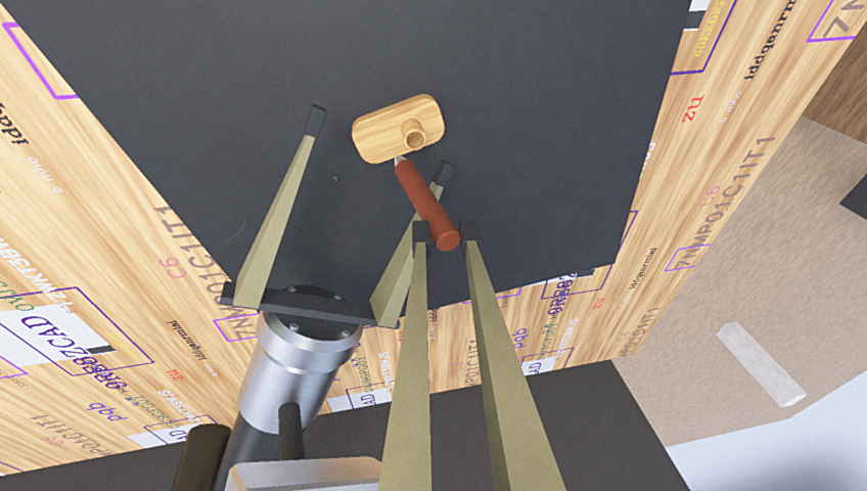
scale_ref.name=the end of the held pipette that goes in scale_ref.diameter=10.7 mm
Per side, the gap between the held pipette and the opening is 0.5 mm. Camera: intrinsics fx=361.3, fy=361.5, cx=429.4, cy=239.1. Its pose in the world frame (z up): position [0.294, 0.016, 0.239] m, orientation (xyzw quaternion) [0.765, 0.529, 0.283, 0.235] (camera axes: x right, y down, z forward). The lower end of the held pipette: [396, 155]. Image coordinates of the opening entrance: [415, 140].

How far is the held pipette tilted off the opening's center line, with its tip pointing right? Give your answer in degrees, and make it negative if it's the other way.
-10
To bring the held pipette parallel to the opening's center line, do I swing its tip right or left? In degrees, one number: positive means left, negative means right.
-10
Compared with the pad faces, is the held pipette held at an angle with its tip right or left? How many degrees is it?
19° left
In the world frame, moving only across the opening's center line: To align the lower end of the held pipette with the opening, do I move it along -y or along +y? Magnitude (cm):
1.39 cm +y
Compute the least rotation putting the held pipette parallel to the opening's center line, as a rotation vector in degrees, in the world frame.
[10, -3, 0]
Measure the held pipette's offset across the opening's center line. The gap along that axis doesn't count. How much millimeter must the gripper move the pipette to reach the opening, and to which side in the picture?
14.1 mm to the right
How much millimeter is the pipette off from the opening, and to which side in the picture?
14.1 mm to the left
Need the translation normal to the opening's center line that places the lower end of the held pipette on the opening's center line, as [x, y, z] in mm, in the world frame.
[2.5, 13.9, 0.0]
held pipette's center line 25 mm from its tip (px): [408, 175]
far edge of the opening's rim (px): [417, 148]
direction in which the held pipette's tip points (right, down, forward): [-0.35, -0.63, 0.70]
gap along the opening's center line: 1.45 cm
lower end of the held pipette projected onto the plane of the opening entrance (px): [393, 144]
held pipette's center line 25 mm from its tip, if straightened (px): [401, 177]
